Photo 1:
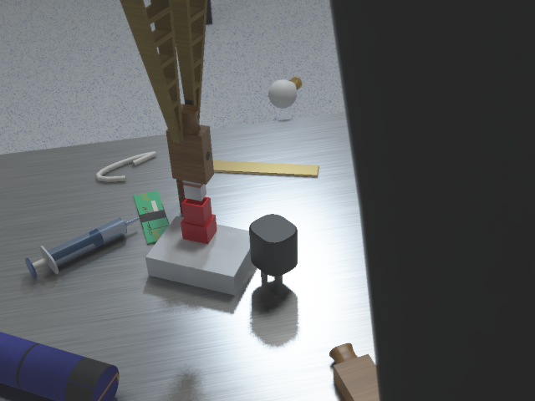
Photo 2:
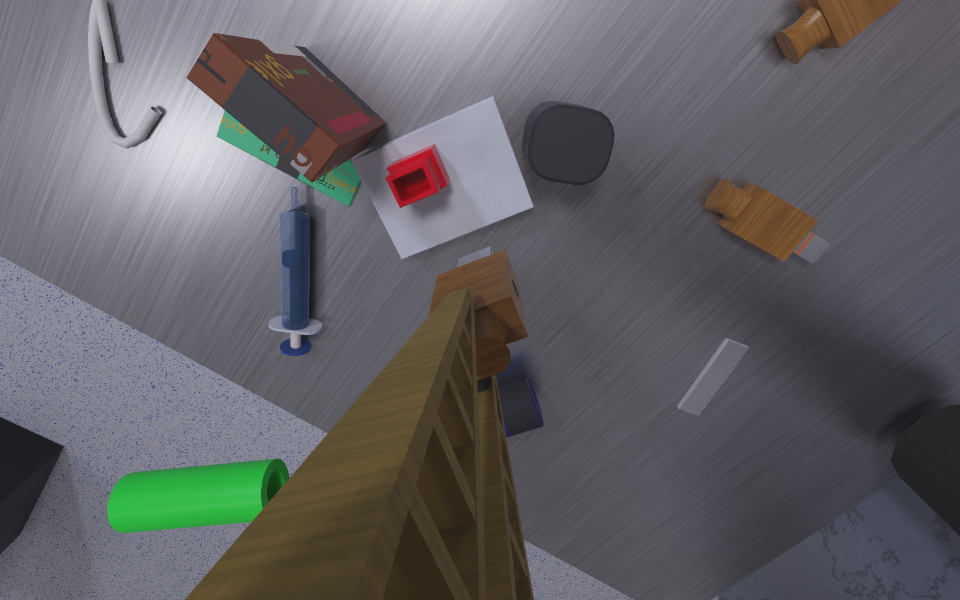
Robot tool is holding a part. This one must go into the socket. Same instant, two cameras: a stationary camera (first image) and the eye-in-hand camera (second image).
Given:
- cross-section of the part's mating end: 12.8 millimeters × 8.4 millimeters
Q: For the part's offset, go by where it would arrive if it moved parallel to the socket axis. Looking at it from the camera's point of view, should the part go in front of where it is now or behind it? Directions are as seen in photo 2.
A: front
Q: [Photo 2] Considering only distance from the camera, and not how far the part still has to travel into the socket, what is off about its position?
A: It is too far from the camera
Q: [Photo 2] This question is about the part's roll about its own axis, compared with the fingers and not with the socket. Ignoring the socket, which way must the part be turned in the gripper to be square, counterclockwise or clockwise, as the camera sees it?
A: It must be turned clockwise in the gripper.
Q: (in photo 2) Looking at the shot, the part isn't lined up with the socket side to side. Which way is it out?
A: Right
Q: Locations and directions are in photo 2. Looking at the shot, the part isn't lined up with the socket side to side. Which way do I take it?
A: Left
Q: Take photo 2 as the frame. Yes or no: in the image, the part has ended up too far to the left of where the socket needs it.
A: No
